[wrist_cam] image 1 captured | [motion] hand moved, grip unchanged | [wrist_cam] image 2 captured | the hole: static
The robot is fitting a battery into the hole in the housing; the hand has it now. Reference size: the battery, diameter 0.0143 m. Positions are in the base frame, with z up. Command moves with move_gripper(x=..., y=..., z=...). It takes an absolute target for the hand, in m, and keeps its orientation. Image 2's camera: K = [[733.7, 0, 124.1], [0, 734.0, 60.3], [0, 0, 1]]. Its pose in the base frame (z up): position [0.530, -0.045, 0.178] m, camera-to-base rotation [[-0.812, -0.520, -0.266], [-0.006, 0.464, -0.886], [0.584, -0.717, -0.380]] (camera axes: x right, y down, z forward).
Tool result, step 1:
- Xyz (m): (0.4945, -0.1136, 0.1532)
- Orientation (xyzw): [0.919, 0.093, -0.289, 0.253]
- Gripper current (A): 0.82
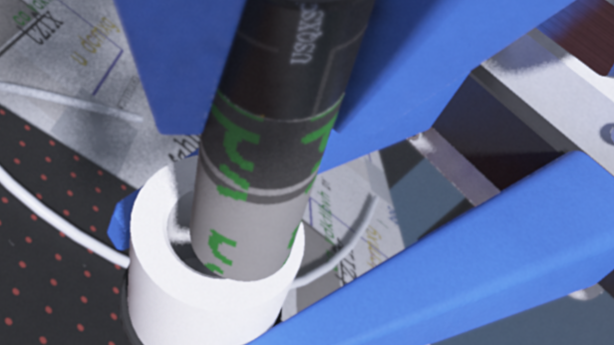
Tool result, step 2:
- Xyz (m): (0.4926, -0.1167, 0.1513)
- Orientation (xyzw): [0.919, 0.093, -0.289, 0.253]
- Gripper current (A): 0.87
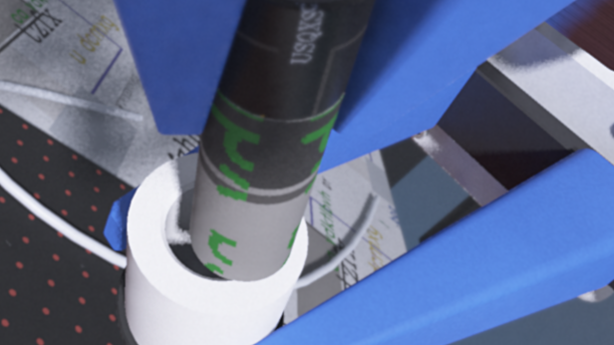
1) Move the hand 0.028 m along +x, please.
move_gripper(x=0.5206, y=-0.1167, z=0.1513)
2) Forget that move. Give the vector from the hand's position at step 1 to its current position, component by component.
(-0.0019, -0.0031, -0.0019)
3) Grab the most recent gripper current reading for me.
0.87 A
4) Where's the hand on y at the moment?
-0.1167 m
